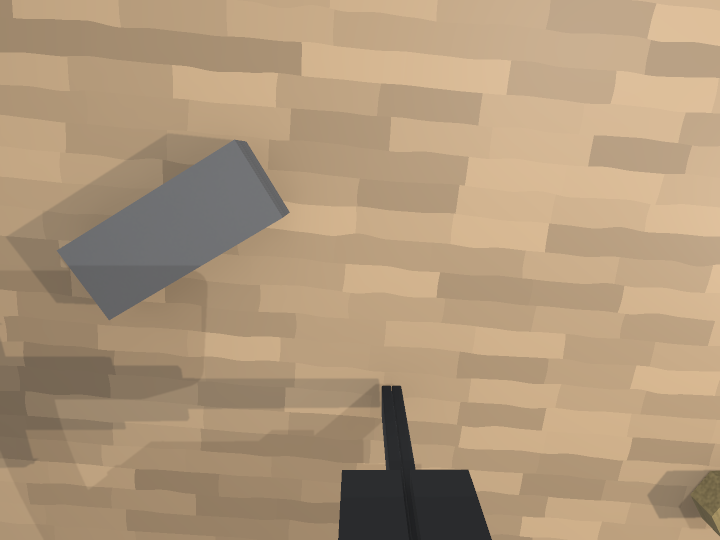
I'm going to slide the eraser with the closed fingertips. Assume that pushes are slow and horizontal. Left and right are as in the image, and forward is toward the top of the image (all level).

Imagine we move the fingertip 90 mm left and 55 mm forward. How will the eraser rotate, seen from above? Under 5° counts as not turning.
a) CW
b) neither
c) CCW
a

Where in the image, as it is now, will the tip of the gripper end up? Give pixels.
[86, 229]

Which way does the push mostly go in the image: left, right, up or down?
left

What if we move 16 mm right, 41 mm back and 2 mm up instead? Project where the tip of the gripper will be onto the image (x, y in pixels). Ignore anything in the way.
[435, 510]

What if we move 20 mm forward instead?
[392, 341]
